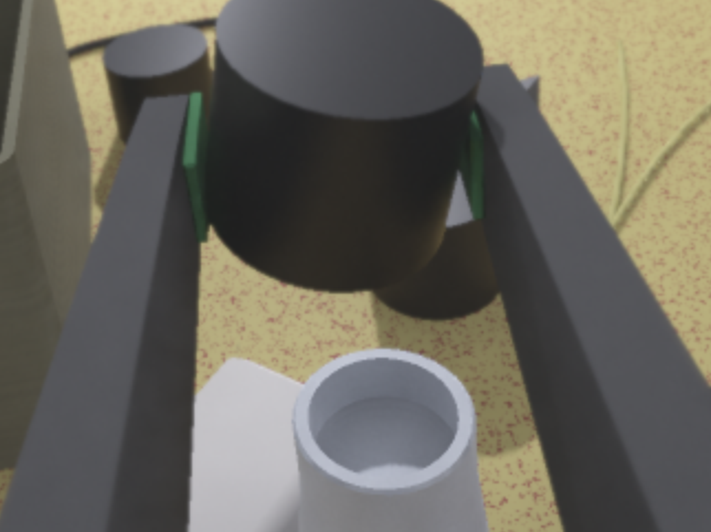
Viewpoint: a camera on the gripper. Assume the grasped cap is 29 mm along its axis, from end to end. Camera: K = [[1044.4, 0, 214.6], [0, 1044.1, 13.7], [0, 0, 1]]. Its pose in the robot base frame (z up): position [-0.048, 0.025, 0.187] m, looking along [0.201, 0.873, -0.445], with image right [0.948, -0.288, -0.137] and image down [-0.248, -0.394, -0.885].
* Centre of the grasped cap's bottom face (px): [323, 203]
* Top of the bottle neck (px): [382, 413]
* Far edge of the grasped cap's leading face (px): [319, 129]
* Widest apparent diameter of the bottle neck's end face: 177 px
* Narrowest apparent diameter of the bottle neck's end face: 139 px
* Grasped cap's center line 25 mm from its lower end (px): [345, 61]
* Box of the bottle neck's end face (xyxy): [295, 349, 471, 488]
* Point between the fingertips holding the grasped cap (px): [327, 117]
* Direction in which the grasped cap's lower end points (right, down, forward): [-0.06, 0.85, 0.53]
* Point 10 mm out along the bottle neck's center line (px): [378, 368]
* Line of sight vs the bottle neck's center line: 42°
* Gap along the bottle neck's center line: 42.3 mm
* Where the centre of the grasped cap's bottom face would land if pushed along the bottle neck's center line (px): [347, 413]

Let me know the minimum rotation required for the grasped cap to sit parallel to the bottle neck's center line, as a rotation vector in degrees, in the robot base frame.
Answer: [-8, -9, 0]

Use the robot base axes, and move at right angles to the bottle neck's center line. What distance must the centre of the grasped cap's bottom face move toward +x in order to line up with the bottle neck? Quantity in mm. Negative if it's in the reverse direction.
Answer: +5.1

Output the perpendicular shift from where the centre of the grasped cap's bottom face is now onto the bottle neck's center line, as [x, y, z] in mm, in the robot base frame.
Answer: [5.1, -2.3, 0.0]

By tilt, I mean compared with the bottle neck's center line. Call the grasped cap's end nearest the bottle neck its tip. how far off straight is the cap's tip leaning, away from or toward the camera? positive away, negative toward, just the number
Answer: +5°

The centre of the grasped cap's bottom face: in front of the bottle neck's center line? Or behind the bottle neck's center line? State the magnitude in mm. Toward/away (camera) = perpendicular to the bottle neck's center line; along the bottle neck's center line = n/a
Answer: Behind, 0.5 mm
